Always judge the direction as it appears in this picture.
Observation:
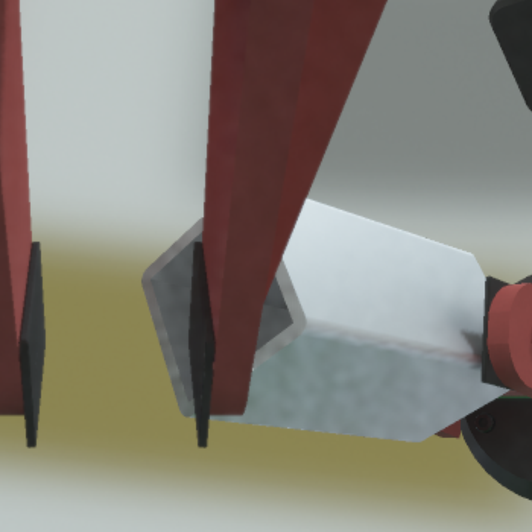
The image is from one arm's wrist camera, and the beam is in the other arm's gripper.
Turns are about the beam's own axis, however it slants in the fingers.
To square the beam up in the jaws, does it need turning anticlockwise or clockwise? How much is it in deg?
29° clockwise
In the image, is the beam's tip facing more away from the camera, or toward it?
Toward
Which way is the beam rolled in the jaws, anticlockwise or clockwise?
Anticlockwise
